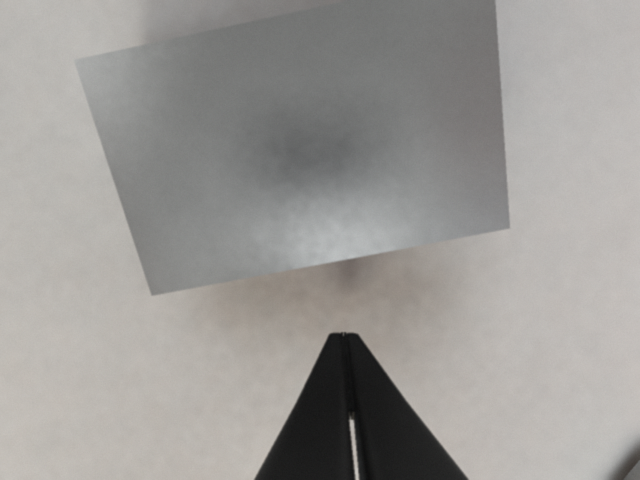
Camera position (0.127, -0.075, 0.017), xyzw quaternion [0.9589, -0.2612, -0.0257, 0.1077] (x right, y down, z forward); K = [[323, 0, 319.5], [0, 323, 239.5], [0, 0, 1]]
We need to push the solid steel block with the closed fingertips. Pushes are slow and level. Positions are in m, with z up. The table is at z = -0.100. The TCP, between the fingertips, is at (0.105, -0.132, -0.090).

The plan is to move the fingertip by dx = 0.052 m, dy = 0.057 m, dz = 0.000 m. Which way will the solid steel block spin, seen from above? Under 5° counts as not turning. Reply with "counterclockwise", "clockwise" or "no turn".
counterclockwise

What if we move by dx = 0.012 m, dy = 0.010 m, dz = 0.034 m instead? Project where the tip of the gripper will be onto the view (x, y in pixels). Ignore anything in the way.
(376, 352)

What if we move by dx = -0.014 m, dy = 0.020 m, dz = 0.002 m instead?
(281, 314)

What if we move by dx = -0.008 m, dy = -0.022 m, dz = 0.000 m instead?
(352, 391)
